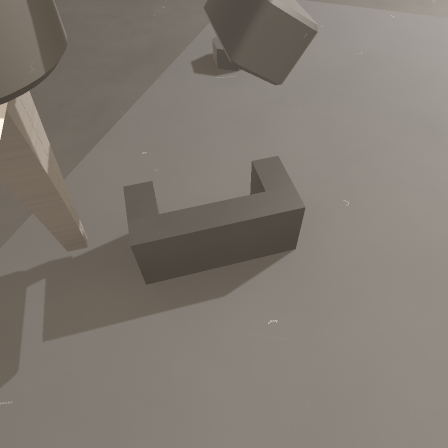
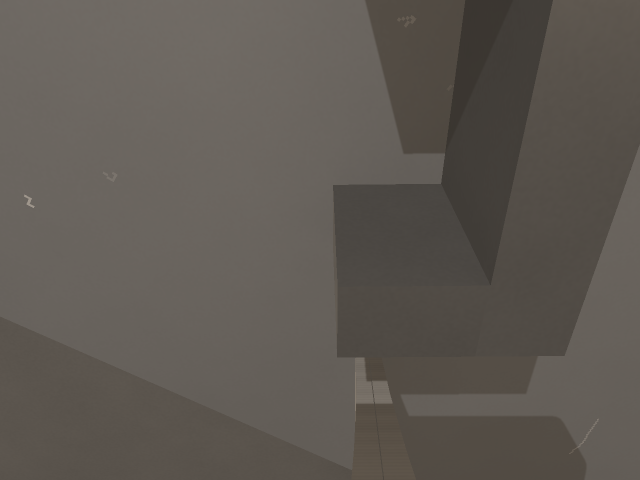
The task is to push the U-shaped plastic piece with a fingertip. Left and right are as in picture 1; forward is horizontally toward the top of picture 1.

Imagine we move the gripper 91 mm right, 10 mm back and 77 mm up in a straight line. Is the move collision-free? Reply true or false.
false
